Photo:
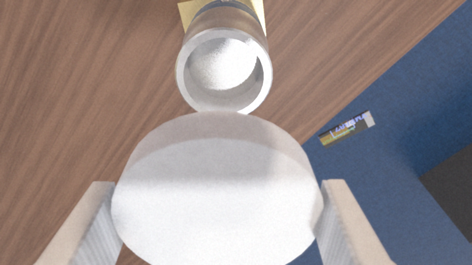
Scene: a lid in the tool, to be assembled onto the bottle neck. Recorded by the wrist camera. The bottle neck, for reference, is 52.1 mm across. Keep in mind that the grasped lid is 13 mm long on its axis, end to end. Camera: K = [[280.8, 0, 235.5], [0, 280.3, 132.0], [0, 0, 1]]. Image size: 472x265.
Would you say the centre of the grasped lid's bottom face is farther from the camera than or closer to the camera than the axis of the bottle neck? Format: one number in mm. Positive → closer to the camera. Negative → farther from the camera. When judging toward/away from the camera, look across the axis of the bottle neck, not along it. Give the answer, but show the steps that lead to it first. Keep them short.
Leading end at [220, 190], bottle neck at [223, 78]
Gap along the axis ≈ 76.1 mm
Pushed straight on, it lands at [225, 88]
Its miss has a component of 9.8 px farther from the camera
Scale that way ≈ 1.73 px/mm
Offset = 9.8 / 1.73 = 5.7 mm
Final answer: -5.7
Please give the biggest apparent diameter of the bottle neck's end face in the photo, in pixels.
95
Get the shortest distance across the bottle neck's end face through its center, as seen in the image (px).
88
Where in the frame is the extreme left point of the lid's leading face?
[126, 186]
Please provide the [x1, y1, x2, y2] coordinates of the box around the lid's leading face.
[126, 110, 311, 245]
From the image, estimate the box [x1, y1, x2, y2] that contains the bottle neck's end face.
[176, 29, 270, 119]
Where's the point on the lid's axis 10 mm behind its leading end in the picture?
[219, 215]
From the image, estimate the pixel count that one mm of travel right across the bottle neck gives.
1.9
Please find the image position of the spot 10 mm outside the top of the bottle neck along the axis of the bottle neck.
[223, 86]
